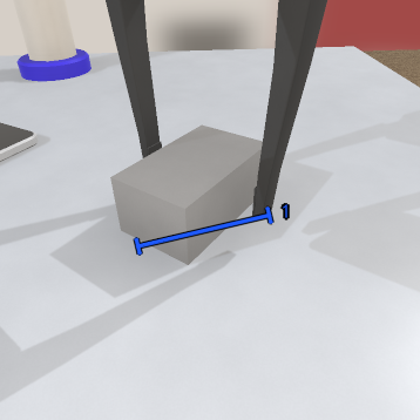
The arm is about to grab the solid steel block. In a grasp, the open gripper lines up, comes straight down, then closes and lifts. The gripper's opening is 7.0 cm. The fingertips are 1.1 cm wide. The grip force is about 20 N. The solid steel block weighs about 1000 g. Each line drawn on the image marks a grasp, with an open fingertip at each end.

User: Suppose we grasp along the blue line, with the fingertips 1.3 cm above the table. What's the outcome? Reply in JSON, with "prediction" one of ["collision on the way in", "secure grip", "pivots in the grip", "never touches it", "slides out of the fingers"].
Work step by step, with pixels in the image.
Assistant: Open fingertips: [138, 246] and [269, 215]
Way in: clear.
The fingers overlap it by 2.2 cm from their tips.
They meet a corner or a slope.
That's too steep for friction to hold.
Answer: {"prediction": "slides out of the fingers"}
